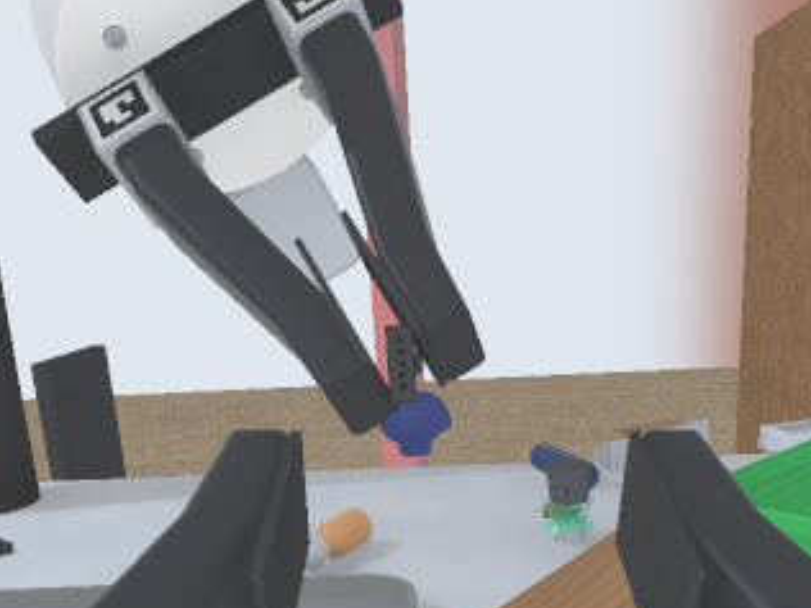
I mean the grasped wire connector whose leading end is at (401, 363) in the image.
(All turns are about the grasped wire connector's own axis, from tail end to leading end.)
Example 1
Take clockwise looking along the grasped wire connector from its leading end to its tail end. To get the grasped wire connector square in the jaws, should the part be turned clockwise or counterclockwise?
Counterclockwise
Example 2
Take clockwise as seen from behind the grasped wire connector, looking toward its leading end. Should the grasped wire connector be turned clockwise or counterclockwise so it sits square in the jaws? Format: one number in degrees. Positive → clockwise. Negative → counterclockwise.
26
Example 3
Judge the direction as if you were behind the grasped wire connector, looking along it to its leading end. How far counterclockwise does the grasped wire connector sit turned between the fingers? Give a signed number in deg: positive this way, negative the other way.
26
